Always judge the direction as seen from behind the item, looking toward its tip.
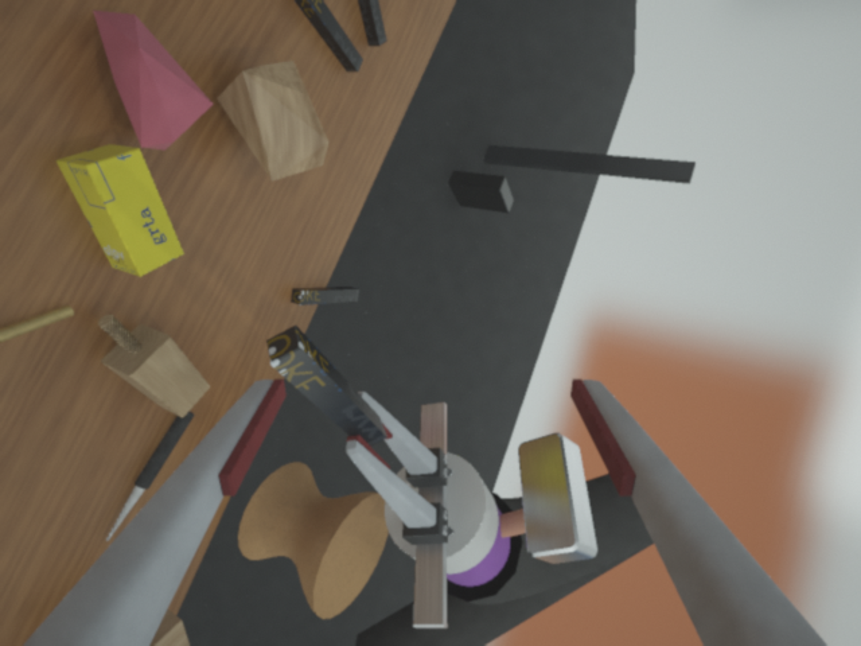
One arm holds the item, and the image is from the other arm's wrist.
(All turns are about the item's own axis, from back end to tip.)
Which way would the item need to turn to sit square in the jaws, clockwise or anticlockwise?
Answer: Anticlockwise
